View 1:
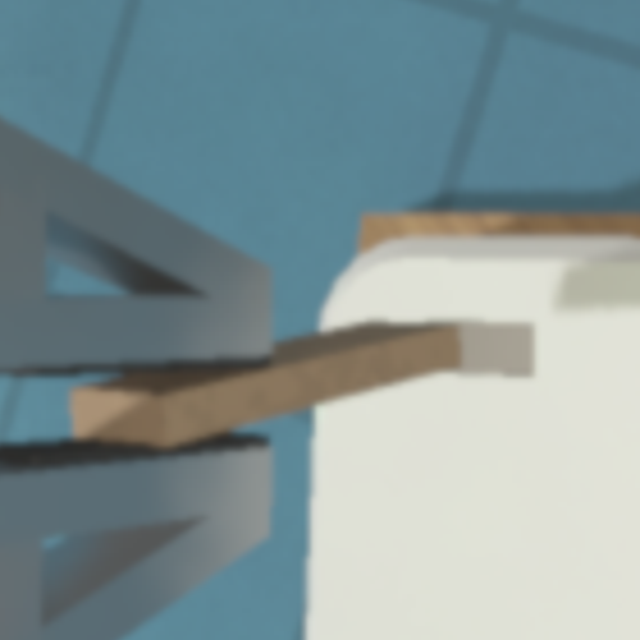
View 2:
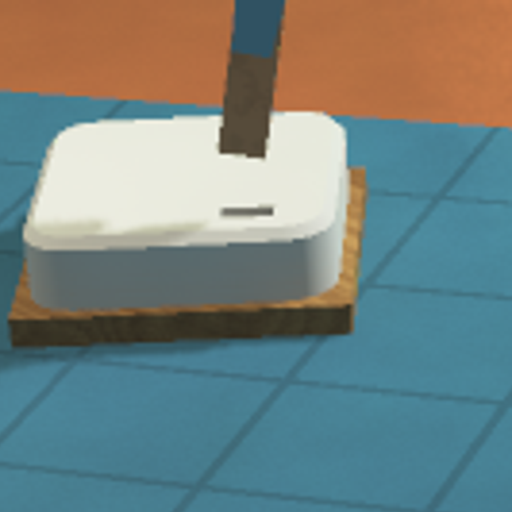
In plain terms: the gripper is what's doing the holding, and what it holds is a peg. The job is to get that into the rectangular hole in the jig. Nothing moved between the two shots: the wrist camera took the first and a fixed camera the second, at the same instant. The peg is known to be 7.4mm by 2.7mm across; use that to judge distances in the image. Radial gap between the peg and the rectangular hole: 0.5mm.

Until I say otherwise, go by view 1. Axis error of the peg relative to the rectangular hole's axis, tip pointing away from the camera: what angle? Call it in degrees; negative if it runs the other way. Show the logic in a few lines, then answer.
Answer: Tip at [414, 343]
20 mm back along its center line: [196, 396]
If it were straight, that would be at [250, 336]
The difference has a component of 58.3 px away from the camera
At about 14.97 px/mm, that's 58.3 / 14.97 = 3.9 mm
Its back end leans asin(3.9 / 20) = 11° that way, so its tip points towards the camera
Final answer: -11
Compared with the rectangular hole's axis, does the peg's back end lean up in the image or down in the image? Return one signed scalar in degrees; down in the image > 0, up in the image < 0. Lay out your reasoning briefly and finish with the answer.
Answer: Tip at [414, 343]
20 mm back along its center line: [196, 396]
If it were straight, that would be at [250, 336]
The difference has a component of 63.0 px down in the image
At about 17.99 px/mm, that's 63.0 / 17.99 = 3.5 mm
Its back end leans asin(3.5 / 20) = 10° that way, so its tip points up in the image
Final answer: 10
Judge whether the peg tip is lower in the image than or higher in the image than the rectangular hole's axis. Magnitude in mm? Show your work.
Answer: Tip at [414, 343], rectangular hole at [478, 348]
Gap along the axis ≈ 9.5 mm
Pushed straight in, it lands at [477, 345]
Its miss has a component of 2.3 px up in the image
Scale that way ≈ 14.74 px/mm
Offset = 2.3 / 14.74 = 0.2 mm
Final answer: higher, 0.2 mm
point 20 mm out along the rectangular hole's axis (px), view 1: [334, 342]
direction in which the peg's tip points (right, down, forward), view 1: [0.68, -0.09, 0.73]
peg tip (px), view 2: [241, 154]
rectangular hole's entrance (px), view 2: [246, 212]
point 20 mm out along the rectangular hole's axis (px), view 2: [235, 87]
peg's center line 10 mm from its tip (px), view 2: [250, 88]
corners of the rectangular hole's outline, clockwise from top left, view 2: [220, 208], [274, 206], [272, 215], [218, 218]
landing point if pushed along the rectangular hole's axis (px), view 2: [246, 212]
